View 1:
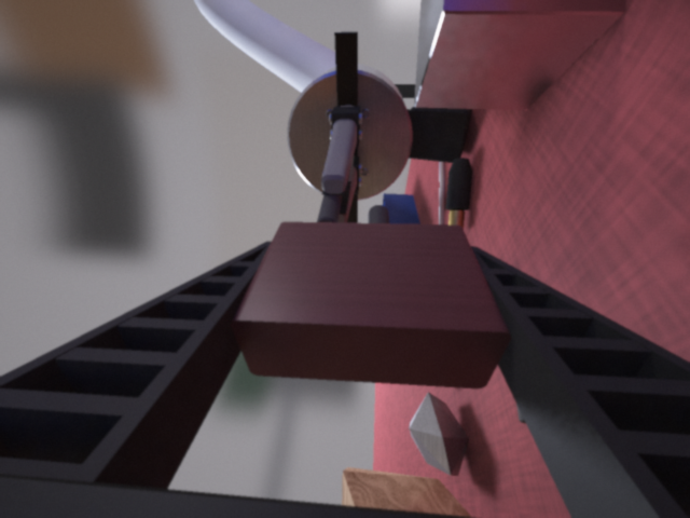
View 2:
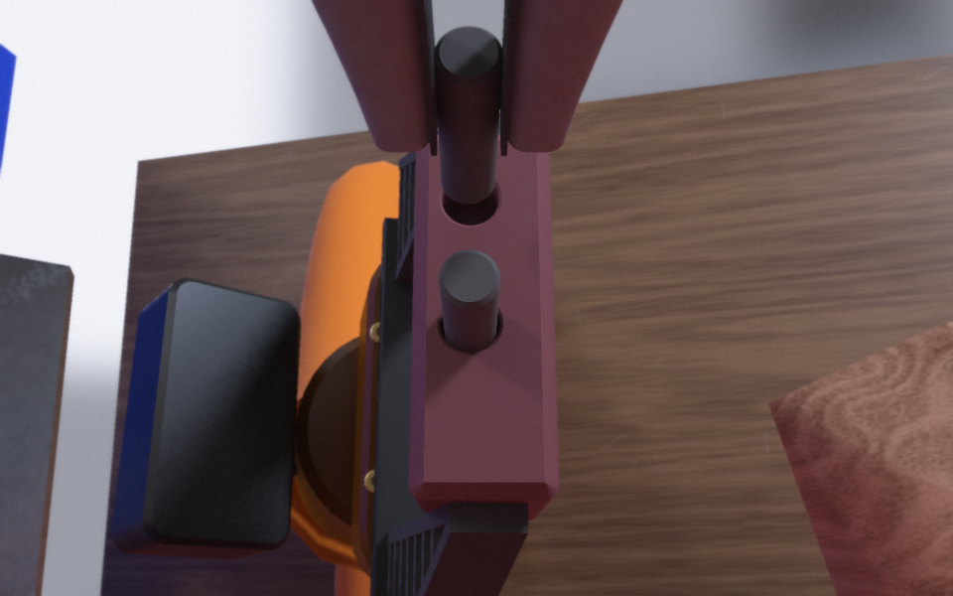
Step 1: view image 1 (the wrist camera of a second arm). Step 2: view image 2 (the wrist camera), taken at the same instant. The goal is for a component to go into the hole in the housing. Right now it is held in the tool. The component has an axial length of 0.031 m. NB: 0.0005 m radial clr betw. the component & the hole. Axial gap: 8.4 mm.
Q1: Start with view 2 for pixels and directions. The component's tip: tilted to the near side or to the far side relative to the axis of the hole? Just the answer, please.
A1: near side

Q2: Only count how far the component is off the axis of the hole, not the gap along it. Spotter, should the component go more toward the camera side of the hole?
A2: No

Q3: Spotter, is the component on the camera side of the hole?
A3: Yes

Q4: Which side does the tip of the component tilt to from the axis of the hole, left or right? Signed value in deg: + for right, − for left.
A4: 0

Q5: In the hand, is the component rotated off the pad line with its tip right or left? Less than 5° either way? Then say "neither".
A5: neither
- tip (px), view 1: [326, 227]
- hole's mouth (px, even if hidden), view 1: [319, 241]
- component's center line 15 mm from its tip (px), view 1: [330, 207]
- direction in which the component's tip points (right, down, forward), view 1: [-0.05, 0.62, -0.79]
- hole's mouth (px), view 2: [470, 197]
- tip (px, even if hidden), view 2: [468, 181]
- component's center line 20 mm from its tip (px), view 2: [468, 104]
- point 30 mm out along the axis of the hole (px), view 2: [469, 91]
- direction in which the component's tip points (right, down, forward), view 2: [-0.01, 0.34, 0.94]
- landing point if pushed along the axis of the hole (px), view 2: [468, 205]
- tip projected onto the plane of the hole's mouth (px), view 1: [323, 240]
